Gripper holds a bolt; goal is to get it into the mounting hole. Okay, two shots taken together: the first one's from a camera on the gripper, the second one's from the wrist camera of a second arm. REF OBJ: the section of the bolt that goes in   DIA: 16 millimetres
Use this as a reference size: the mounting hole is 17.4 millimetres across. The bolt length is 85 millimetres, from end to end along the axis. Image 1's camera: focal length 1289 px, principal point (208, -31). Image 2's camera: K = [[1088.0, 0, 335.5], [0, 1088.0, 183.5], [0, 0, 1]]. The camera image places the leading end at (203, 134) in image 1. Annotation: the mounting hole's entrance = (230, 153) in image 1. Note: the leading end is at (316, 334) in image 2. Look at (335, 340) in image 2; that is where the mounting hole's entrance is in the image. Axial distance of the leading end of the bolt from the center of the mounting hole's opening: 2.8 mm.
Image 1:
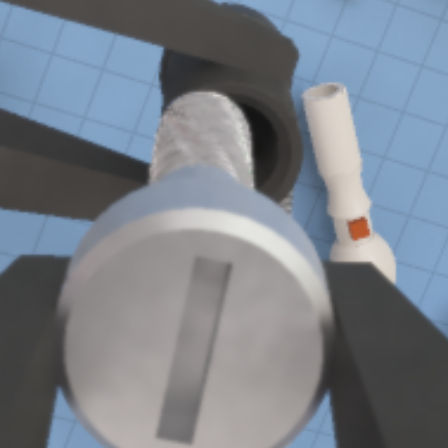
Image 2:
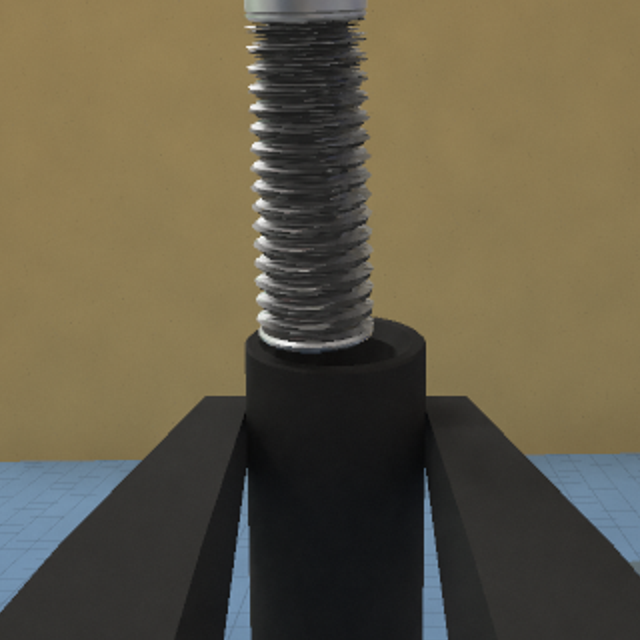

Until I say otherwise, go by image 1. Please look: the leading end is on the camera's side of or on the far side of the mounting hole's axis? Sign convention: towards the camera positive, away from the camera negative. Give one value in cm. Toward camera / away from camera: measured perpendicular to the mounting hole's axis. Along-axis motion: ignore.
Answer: +0.43
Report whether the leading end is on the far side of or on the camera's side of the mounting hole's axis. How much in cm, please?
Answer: 0.43 cm to the camera's side
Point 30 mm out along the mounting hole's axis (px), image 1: (233, 215)
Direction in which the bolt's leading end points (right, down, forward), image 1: [0.01, -0.14, 0.99]
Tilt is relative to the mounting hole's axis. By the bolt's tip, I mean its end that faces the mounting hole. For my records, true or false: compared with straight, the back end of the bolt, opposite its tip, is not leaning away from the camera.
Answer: True
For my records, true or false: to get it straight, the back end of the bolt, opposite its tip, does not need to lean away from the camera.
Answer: False
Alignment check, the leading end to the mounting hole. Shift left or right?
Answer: Right
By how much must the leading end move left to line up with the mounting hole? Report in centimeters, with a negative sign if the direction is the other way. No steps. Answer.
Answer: -0.46
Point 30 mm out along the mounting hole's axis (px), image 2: (334, 127)
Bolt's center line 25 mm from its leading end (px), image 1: (201, 179)
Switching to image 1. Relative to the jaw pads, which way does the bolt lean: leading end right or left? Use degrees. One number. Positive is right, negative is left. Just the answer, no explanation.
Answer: 0
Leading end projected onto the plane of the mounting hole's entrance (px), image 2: (316, 353)
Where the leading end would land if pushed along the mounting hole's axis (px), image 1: (203, 129)
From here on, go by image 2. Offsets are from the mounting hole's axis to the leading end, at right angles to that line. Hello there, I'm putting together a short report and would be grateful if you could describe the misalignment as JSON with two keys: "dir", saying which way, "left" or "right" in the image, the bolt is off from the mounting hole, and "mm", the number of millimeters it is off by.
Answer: {"dir": "left", "mm": 2.7}
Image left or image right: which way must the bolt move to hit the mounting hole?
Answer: Image right
